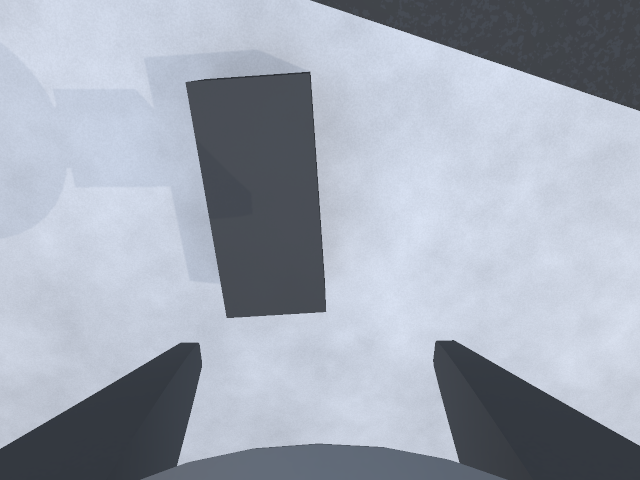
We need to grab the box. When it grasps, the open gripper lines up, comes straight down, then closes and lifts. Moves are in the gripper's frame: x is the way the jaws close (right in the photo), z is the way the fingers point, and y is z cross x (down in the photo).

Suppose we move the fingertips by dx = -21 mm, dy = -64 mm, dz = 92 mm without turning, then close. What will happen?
It's held firmly, and lifts cleanly.

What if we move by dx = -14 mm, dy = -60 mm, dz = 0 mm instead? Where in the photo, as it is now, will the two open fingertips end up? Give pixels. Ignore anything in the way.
(100, 113) and (395, 112)

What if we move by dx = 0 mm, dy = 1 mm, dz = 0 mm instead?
(201, 355) and (433, 353)
